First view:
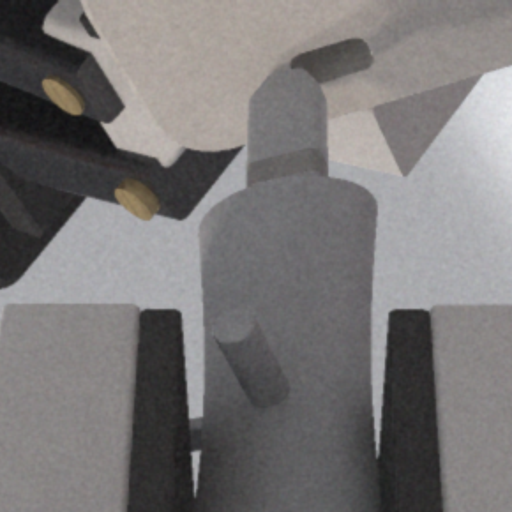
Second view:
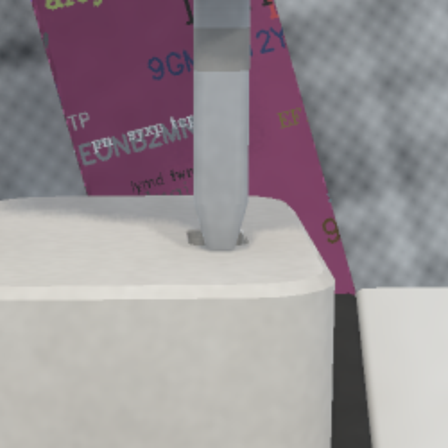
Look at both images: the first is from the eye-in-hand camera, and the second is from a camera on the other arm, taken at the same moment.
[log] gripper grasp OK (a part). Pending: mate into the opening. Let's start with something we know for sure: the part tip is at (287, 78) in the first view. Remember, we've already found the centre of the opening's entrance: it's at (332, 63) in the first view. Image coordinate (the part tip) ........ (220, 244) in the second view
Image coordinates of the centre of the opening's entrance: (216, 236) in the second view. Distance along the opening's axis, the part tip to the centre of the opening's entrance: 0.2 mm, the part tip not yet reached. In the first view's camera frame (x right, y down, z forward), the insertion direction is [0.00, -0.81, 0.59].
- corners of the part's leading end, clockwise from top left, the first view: (265, 76), (303, 66), (310, 81), (271, 91)
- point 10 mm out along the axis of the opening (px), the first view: (334, 157)
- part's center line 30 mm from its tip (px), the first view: (286, 393)
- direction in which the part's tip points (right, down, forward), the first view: [0.00, -0.81, 0.59]
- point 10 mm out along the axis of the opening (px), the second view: (217, 57)
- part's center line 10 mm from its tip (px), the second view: (221, 58)
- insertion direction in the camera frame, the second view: [0.01, 0.96, 0.29]
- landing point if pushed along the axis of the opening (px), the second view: (220, 247)
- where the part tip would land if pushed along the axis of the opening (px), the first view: (287, 77)
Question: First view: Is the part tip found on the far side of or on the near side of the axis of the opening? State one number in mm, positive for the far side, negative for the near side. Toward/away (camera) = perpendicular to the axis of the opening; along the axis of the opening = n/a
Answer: +1.3
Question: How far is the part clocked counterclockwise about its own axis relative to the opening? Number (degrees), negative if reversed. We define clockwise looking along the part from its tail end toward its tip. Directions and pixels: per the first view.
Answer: -3
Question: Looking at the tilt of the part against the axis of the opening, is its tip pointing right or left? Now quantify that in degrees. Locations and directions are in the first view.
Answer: 0°
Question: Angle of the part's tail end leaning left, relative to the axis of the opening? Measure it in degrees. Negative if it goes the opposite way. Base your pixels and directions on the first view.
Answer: 0
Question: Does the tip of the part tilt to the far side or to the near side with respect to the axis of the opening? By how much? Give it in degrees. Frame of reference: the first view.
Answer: 0°
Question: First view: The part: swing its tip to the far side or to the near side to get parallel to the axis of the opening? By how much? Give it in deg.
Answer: 0°
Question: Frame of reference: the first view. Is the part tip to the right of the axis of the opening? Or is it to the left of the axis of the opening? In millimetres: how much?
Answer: left, 3.3 mm
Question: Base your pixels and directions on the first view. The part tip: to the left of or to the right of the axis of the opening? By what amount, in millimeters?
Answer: left, 3.3 mm
